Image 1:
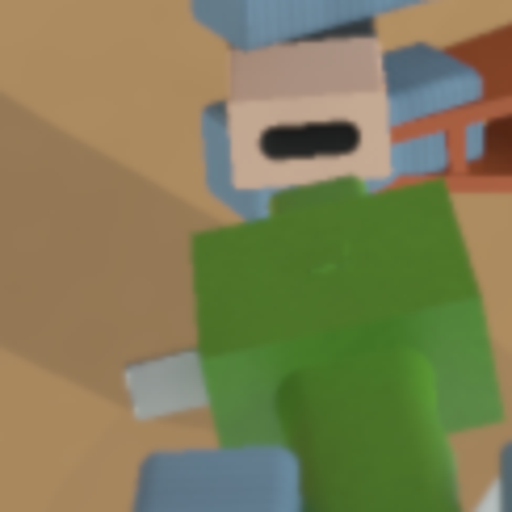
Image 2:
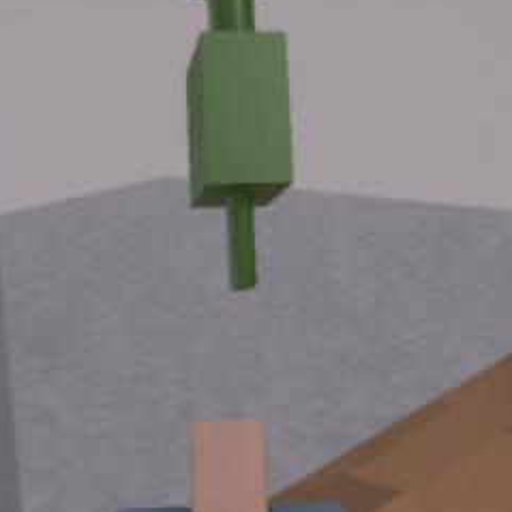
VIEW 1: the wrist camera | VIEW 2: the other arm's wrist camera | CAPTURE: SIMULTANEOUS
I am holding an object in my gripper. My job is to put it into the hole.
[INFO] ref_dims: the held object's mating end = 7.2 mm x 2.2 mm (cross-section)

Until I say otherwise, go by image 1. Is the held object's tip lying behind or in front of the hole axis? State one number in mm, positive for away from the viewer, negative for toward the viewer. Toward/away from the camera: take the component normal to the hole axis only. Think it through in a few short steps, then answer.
Image 1: tip at (316, 195), hole at (310, 140)
Image 2: tip at (243, 288), hole at (227, 420)
Let g be the gap along the axis, d the offset away from image 1's camera, and s the offset to the right in image 1
s ≈ 0.2 mm
In image 1 it looks 3.9 mm out along the axis: 0.42 g + 0.91 d = 3.9
In image 2 it looks 13.6 mm out along the axis: 1.0 g = 13.6
Solving: g = 13.6 mm, d = -2.0 mm
Final answer: -2.0
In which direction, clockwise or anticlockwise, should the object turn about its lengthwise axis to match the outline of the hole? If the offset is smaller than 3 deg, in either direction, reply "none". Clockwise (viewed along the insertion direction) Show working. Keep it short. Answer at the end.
Across its tip, its midline runs from (267, 206) to (365, 184)
Matched to the hole, that would run from (266, 200) to (366, 190)
So it's rolled about 7° anticlockwise
Final answer: Clockwise
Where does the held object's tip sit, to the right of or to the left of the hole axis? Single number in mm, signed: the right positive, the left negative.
+0.2
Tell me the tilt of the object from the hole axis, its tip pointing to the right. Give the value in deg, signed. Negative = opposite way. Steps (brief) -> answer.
Tip at (316, 195)
30 mm back along its center line: (362, 432)
If it were straight, that would be at (333, 428)
The difference has a component of 28.4 px to the right
At about 17.26 px/mm, that's 28.4 / 17.26 = 1.6 mm
Its back end leans asin(1.6 / 30) = 3° that way, so its tip points to the left
Final answer: -3
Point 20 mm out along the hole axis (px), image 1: (318, 264)
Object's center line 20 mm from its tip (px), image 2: (234, 104)
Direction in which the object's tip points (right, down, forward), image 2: [0.04, 0.99, -0.16]
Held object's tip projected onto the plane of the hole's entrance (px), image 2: (247, 419)
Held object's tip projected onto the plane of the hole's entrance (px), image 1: (310, 115)
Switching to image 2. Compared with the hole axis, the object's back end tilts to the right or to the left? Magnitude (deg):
1 deg left
